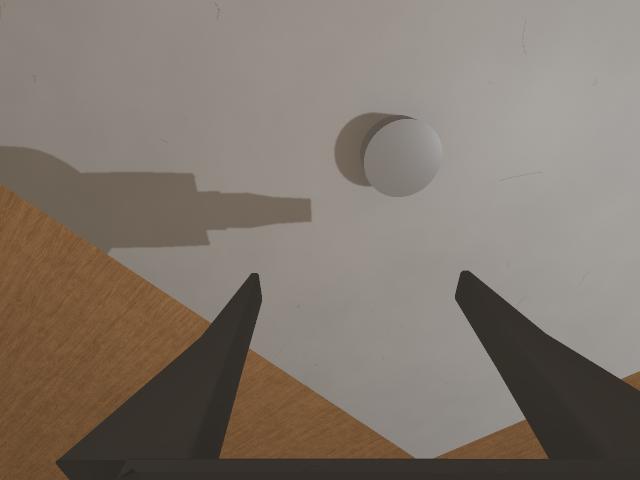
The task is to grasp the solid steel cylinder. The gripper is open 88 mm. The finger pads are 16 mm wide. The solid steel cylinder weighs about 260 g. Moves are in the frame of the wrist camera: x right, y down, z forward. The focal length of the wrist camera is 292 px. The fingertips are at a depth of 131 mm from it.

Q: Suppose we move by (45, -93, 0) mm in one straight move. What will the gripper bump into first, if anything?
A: Nothing

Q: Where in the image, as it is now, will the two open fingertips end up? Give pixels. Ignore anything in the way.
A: (360, 80) and (560, 75)

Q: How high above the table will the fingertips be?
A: 43 mm

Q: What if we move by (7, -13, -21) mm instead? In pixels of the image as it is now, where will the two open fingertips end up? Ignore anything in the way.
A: (268, 260) and (504, 257)

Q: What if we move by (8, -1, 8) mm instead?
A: (280, 281) and (466, 279)
